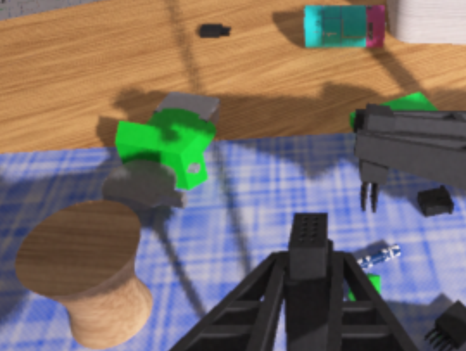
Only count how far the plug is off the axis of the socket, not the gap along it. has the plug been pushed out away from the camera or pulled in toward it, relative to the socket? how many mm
pushed out away from the camera, 1.4 mm
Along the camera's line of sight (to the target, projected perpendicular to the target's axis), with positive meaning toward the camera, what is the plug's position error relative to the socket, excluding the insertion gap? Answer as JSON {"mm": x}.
{"mm": -1.4}
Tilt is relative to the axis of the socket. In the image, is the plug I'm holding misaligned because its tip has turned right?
No
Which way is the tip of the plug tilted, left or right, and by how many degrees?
Left, 7 degrees
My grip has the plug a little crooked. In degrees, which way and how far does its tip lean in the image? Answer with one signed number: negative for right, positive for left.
7°
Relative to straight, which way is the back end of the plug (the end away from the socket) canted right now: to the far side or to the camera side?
Far side
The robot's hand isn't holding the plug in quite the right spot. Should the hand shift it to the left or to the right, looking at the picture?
It should shift it to the left.
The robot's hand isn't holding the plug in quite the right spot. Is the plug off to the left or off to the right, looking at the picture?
It's off to the right.
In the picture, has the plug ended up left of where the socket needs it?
No
